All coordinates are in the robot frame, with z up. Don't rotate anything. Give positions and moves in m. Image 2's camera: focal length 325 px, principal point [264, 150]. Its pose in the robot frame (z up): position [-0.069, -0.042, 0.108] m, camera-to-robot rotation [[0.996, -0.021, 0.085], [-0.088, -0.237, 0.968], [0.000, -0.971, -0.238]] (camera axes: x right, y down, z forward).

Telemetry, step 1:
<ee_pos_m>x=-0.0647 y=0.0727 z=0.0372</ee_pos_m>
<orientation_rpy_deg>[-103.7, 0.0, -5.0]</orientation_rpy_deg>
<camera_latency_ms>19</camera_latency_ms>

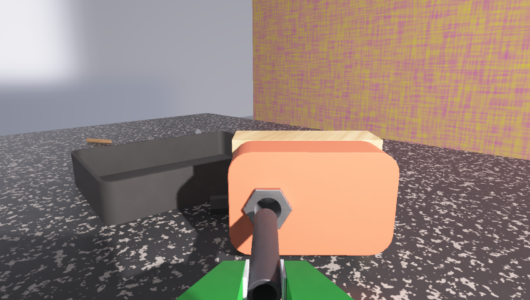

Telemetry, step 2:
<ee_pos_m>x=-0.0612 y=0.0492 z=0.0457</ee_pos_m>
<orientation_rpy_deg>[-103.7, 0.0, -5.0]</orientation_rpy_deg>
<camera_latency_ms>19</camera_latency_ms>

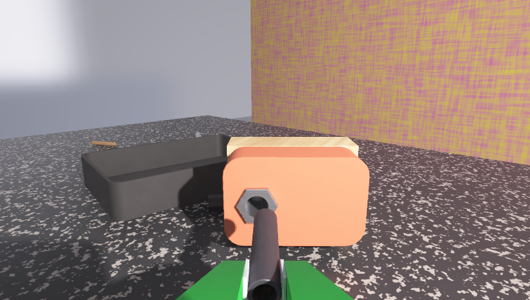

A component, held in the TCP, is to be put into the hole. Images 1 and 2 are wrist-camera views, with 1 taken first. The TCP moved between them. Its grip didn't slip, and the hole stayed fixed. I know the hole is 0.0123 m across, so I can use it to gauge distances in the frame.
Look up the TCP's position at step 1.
x=-0.0647 y=0.0727 z=0.0372
